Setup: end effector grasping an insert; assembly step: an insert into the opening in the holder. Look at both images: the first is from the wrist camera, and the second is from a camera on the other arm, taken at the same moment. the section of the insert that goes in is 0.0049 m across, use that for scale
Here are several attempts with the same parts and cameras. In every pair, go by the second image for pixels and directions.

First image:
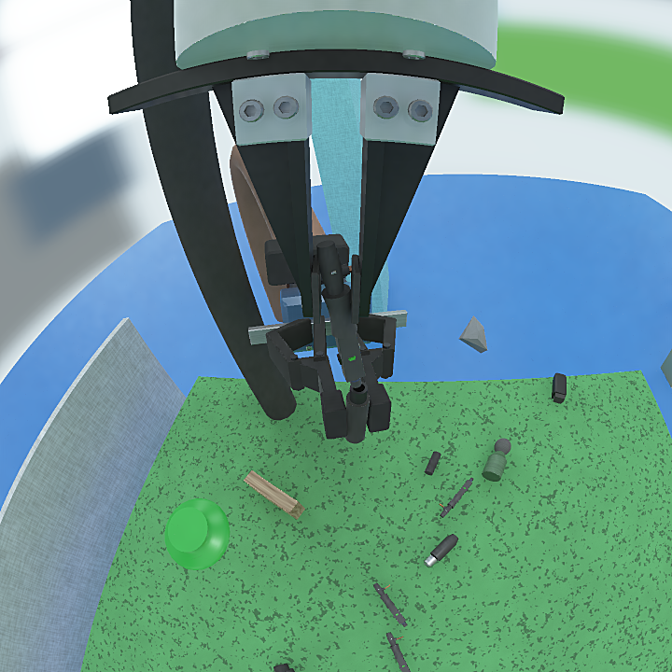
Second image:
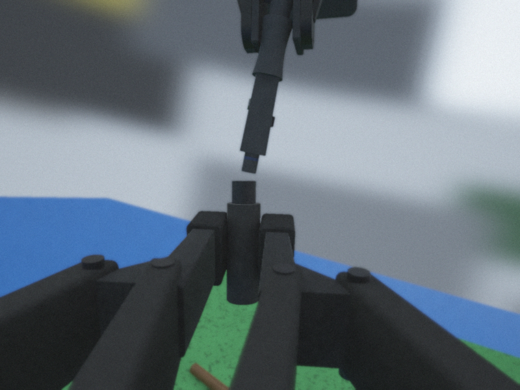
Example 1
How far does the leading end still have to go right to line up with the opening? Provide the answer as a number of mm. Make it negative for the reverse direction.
-1.4
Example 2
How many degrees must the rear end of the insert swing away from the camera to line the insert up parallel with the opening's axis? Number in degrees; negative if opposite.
2
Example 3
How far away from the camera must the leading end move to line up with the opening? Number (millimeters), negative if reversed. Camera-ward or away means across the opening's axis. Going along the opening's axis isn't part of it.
-0.1
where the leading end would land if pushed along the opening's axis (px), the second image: (248, 180)

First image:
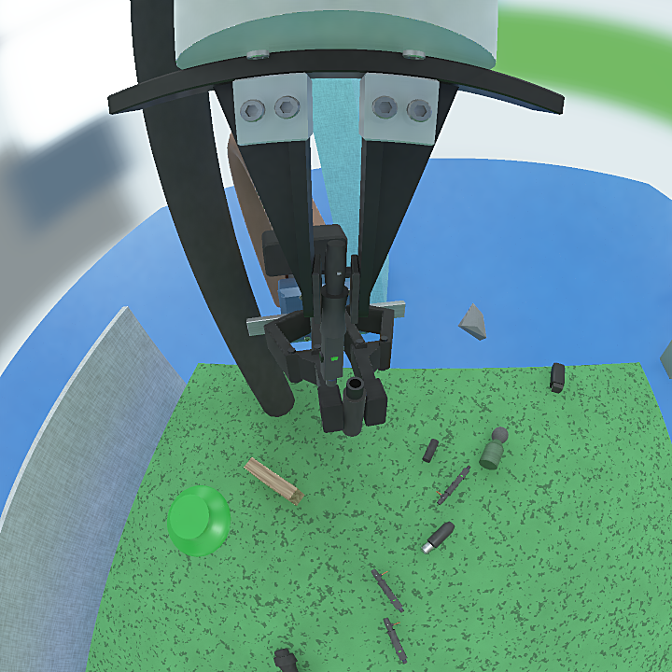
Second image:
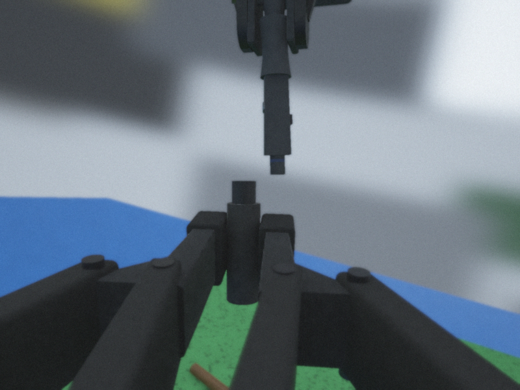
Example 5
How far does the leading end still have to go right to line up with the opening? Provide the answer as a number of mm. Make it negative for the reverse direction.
-10.8
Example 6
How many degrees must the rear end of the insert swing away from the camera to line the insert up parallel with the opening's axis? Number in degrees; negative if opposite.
0
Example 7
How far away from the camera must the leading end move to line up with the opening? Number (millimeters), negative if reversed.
0.9
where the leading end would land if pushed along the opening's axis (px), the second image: (277, 181)

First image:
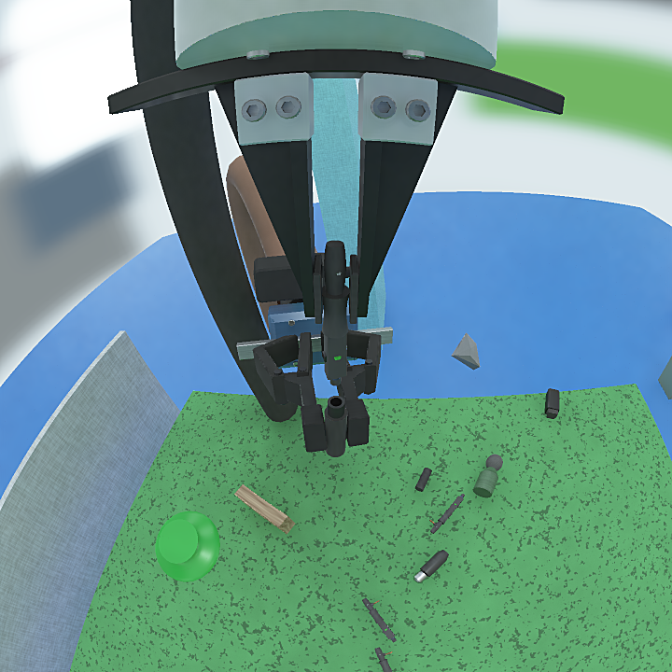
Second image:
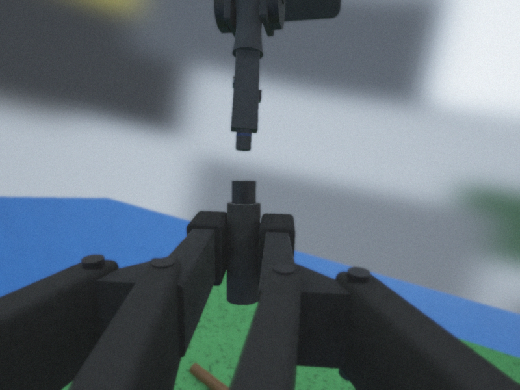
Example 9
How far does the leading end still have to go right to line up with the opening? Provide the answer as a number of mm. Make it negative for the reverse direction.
0.4
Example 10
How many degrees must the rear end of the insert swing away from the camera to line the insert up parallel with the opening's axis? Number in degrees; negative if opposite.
-6
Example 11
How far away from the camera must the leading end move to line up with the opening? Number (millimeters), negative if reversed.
3.0
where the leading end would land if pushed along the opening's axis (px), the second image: (242, 181)

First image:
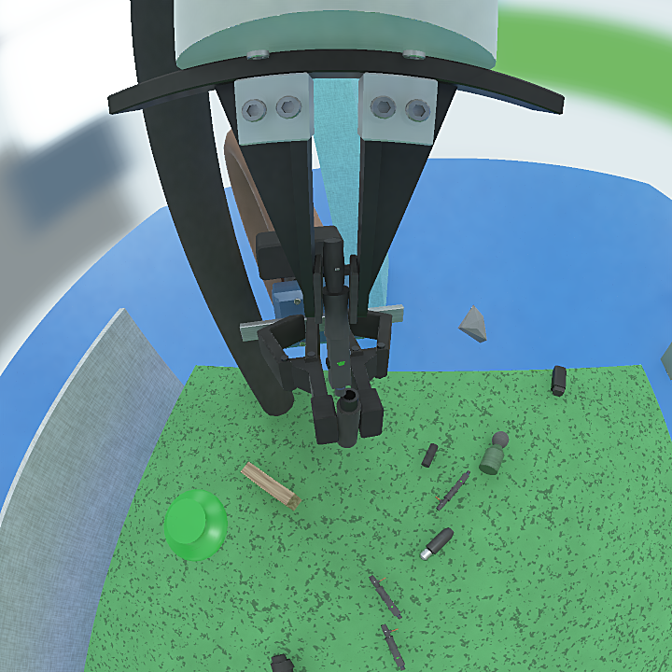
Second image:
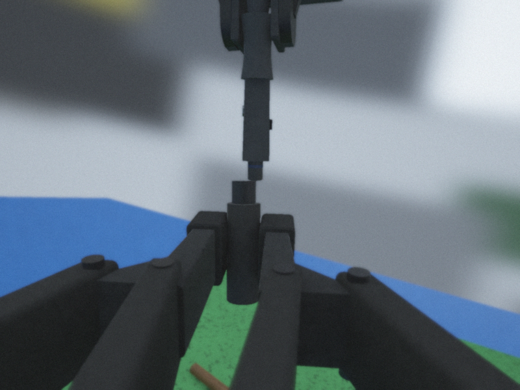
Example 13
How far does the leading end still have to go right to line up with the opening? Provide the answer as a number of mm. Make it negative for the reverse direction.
-3.6
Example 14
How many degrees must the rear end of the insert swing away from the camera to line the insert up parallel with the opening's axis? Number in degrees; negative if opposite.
10
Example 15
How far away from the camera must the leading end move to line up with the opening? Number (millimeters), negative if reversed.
1.6
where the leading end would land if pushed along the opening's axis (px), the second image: (255, 181)

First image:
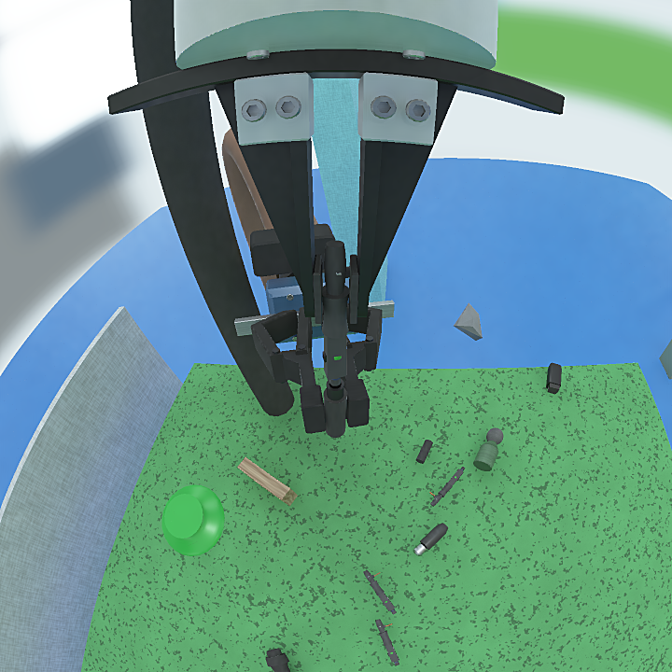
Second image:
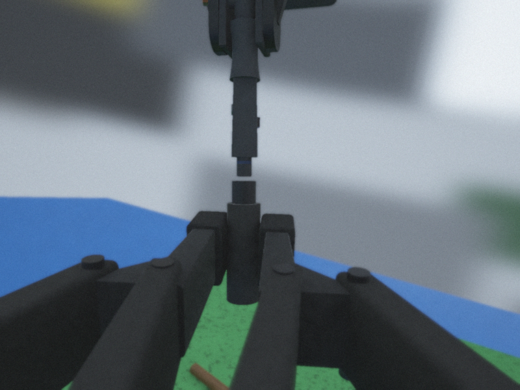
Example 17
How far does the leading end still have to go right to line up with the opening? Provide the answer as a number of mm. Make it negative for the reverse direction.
0.0
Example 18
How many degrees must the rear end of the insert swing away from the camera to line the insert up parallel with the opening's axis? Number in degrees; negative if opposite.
0
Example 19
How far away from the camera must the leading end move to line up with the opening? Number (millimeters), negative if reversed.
0.1
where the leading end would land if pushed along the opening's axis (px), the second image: (244, 180)

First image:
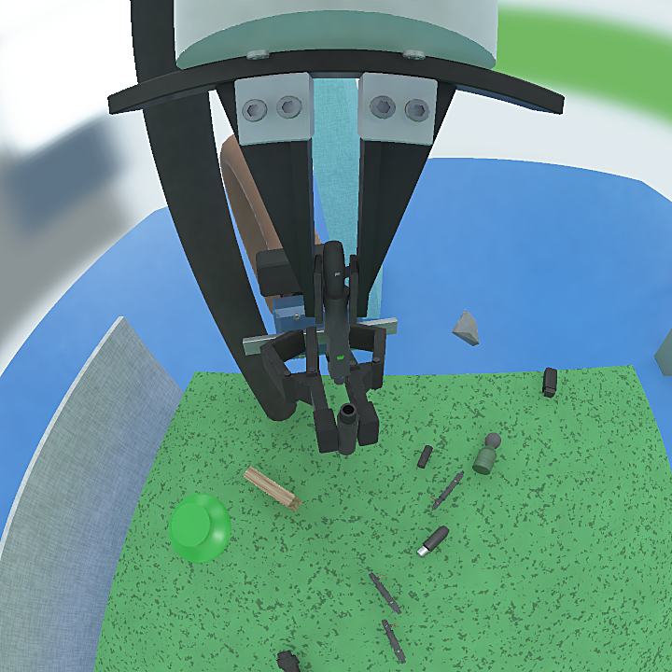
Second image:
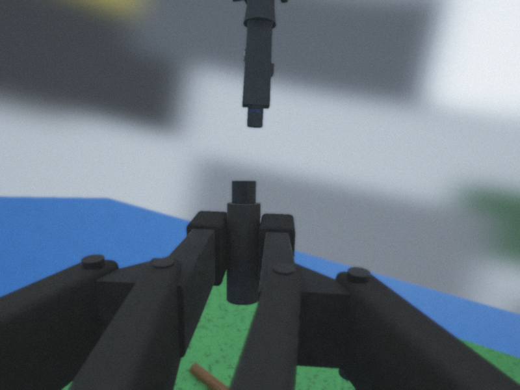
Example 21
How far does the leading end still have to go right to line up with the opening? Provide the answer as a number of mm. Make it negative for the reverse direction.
-3.2
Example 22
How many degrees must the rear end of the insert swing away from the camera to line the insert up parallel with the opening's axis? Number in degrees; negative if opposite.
0
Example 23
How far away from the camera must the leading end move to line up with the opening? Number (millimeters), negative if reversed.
4.9
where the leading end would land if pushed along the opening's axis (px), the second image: (254, 181)
